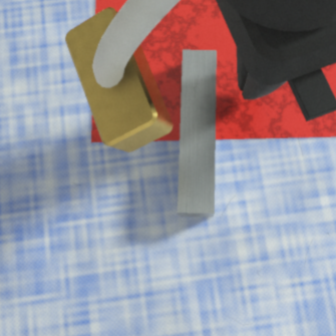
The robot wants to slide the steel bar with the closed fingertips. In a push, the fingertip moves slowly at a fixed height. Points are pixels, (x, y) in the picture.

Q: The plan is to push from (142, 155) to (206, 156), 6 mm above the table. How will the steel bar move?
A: It slides, and turns counterclockwise by about 30° (seen from above).
